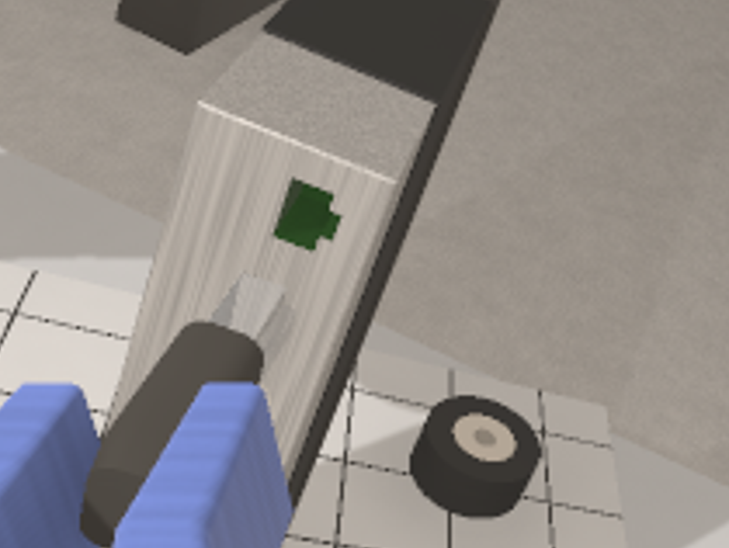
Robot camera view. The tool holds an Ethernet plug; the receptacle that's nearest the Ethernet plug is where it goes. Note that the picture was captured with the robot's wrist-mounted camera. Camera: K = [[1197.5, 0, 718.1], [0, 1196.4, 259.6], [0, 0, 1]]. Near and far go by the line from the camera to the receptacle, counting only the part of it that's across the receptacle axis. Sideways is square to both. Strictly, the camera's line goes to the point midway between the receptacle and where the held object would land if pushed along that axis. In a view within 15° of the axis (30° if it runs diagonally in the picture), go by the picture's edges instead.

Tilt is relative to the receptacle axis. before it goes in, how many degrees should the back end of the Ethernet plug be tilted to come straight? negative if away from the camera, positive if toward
+3°

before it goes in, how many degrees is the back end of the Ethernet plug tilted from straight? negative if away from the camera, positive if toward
-3°

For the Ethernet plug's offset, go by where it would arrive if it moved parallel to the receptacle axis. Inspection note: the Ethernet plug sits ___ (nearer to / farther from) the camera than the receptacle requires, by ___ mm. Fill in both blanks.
Farther from, 4.8 mm

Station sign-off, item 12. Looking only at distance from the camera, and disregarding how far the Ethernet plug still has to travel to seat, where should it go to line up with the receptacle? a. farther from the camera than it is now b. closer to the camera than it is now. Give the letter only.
b
